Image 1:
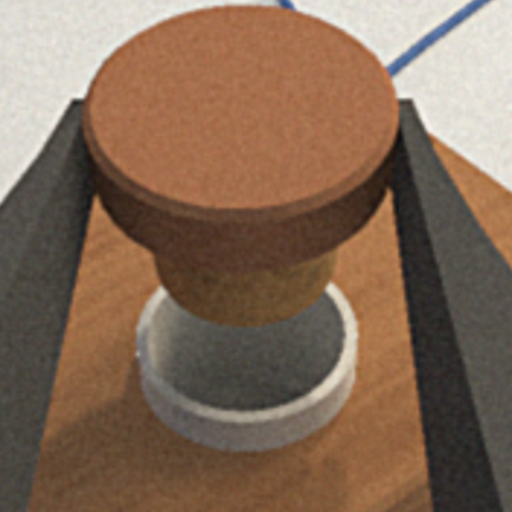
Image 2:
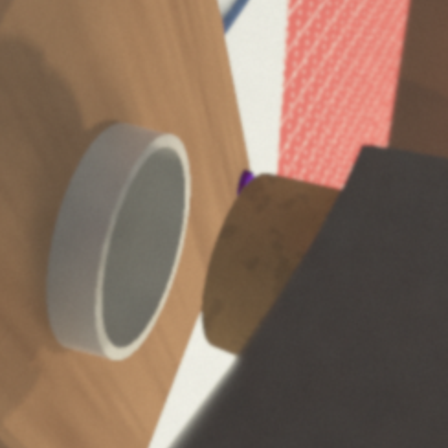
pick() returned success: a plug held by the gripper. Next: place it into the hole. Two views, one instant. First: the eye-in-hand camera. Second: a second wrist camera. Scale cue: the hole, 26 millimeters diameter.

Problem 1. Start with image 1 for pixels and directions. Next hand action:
Swing the plug's tail end 6° farther from the camera, pivoting on its leading end. Shift the plug 3.2 mm closer to the camera. Then slide it straight in.
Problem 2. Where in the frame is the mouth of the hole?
[246, 332]
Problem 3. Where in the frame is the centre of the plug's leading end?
[245, 252]
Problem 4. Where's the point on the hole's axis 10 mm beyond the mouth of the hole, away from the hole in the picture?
[244, 279]
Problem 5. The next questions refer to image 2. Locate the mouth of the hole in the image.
[146, 248]
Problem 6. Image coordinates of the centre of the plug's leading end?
[243, 260]
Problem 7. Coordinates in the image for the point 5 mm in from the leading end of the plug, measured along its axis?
[279, 272]
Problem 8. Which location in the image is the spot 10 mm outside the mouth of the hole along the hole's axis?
[222, 267]
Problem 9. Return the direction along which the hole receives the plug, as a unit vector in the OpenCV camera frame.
[-0.97, -0.25, 0.07]
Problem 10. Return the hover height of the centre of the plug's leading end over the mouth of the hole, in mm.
11.6
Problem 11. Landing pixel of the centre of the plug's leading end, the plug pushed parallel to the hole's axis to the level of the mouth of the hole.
[156, 238]
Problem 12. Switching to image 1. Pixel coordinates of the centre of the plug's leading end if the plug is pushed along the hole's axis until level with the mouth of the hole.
[247, 314]
